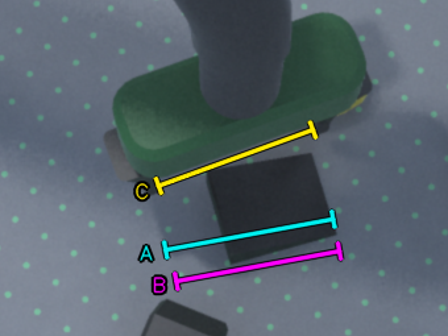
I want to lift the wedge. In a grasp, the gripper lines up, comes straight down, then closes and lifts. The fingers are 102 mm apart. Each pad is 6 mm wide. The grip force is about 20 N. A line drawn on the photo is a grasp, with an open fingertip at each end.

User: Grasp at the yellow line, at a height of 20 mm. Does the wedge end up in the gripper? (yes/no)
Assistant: no
